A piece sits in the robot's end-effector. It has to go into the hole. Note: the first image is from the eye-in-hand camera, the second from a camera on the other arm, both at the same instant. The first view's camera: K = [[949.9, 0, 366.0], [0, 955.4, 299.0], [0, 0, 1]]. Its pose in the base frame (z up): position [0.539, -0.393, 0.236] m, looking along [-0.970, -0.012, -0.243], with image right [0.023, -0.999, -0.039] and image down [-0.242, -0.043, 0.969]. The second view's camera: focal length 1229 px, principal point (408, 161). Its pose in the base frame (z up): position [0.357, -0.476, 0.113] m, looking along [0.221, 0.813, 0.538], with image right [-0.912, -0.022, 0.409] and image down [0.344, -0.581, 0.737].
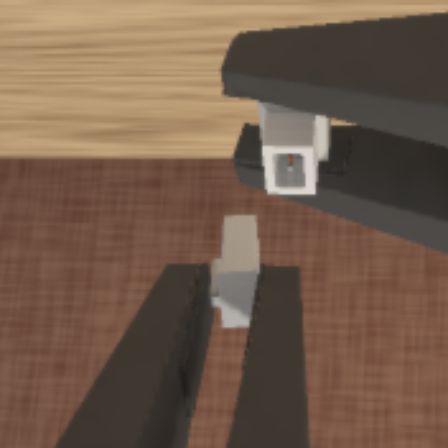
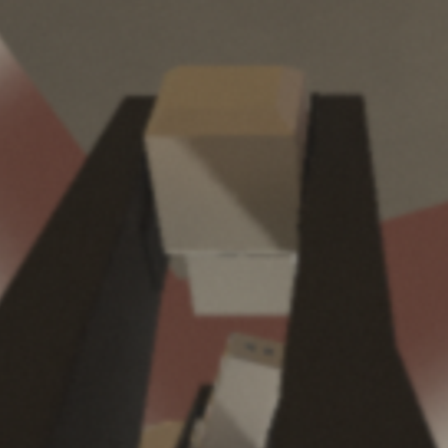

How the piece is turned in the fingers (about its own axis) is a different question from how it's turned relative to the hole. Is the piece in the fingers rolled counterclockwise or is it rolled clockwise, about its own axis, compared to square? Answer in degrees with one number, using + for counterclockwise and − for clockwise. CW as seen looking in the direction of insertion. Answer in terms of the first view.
1
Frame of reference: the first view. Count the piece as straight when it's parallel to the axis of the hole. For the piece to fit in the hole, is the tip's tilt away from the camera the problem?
Yes
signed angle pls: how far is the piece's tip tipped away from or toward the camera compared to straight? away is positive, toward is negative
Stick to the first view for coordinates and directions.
+19°
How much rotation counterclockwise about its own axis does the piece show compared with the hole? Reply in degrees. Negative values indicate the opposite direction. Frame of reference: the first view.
0
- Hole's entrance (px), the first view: (289, 171)
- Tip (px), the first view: (241, 235)
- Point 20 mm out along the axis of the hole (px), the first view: (278, 274)
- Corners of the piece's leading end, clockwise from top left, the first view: (223, 215), (255, 213), (259, 256), (227, 257)
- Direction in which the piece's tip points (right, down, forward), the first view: [-0.09, -0.56, 0.82]
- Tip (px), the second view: (259, 349)
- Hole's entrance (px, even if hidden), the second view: (250, 288)
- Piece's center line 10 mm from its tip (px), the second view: (237, 415)
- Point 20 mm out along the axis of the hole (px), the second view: (266, 425)
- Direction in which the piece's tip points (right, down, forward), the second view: [0.30, -0.84, -0.46]
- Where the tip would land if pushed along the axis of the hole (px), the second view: (247, 252)
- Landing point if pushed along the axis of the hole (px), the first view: (251, 166)
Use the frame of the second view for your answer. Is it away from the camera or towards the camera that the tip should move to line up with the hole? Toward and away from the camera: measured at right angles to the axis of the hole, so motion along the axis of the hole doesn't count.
Towards
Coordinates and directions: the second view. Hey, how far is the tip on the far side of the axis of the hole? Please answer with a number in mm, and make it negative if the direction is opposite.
5.7
